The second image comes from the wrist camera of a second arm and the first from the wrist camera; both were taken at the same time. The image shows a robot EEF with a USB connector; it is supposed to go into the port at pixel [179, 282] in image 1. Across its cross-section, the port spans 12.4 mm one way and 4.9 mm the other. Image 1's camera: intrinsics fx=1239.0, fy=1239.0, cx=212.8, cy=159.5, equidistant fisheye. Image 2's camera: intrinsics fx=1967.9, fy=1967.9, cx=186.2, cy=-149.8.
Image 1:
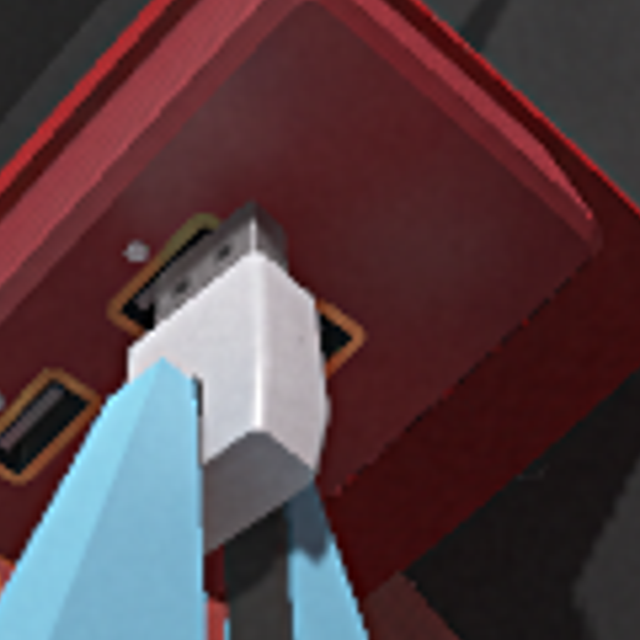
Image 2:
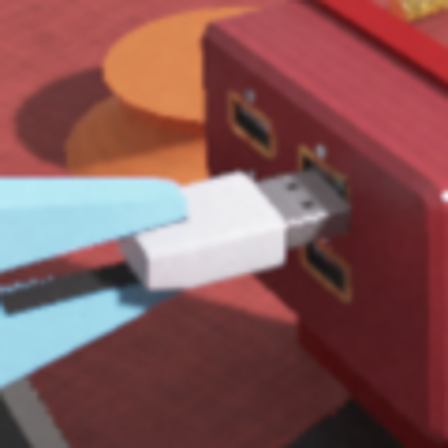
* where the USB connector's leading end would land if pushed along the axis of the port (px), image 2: [342, 196]
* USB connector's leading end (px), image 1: [220, 252]
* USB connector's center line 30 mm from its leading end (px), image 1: [222, 468]
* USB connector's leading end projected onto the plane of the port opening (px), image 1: [219, 243]
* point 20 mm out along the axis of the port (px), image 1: [189, 406]
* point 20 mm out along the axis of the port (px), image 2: [210, 216]
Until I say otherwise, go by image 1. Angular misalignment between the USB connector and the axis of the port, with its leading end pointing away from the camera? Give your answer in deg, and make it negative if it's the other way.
-2.2
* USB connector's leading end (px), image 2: [332, 199]
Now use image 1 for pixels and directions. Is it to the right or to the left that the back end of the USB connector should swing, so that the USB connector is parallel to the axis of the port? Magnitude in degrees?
right, 3.7°
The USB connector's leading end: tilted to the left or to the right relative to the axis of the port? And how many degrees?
right, 3.7°
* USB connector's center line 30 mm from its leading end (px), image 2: [152, 245]
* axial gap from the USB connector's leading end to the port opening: 1.6 mm
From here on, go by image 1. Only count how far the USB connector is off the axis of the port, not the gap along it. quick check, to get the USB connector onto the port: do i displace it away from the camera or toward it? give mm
away from the camera, 3.7 mm
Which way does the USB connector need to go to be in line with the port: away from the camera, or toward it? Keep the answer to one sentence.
It needs to go away from the camera.
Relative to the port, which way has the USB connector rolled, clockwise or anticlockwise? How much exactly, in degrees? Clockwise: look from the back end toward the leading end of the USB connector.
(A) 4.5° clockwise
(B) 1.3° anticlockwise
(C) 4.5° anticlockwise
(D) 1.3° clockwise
A
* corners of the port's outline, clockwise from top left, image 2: [302, 151], [344, 184], [344, 212], [302, 178]
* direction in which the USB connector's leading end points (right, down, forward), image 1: [0.00, -0.46, 0.89]
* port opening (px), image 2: [323, 181]
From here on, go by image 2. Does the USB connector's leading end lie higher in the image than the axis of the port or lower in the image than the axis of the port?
lower
